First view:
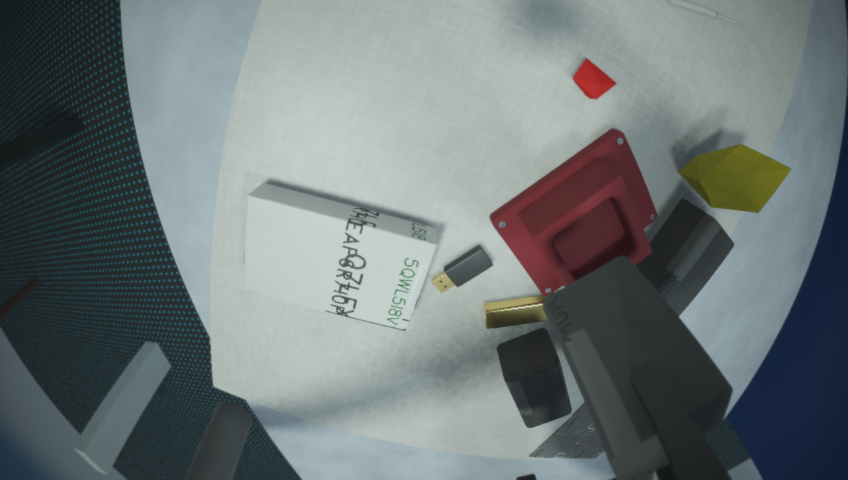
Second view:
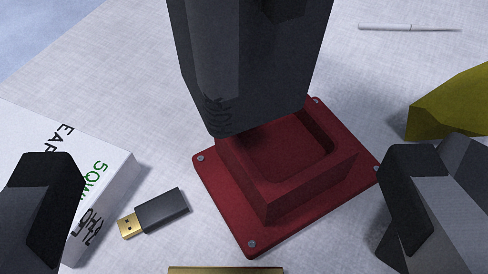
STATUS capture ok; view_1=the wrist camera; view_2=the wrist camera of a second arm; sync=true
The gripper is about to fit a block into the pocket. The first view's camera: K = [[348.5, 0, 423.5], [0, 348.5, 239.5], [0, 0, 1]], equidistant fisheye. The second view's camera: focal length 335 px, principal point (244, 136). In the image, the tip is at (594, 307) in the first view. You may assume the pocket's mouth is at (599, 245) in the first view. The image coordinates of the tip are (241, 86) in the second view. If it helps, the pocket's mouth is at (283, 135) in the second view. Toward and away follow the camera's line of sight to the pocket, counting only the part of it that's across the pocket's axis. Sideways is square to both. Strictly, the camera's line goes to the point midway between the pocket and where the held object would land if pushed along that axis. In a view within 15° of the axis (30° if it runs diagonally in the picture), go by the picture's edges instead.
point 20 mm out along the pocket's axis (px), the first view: (614, 263)
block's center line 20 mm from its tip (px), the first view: (613, 337)
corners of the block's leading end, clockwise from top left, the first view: (539, 300), (625, 252), (639, 312), (566, 353)
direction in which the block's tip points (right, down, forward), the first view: [-0.04, -0.48, 0.87]
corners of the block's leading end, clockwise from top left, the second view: (179, 67), (263, 41), (307, 107), (213, 141)
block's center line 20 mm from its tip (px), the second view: (241, 54)
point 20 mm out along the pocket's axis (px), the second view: (287, 113)
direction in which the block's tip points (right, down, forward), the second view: [-0.02, 0.51, 0.86]
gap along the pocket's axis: 46 mm
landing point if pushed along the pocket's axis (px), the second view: (242, 142)
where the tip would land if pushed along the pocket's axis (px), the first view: (562, 258)

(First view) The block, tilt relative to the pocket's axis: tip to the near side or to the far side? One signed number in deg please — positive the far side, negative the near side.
-3

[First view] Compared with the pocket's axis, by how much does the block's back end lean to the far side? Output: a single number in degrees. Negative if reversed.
3

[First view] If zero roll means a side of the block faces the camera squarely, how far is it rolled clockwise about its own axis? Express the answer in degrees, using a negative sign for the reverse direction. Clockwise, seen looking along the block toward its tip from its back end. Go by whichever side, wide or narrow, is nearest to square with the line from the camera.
9

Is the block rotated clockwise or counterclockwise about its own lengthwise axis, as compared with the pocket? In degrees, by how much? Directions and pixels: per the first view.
6° clockwise

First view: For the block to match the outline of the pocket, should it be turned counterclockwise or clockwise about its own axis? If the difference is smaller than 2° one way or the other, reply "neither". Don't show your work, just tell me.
counterclockwise

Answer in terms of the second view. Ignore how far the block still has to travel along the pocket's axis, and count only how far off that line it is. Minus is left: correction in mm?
23 mm

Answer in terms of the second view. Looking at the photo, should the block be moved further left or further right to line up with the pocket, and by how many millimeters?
Further right, 23 mm
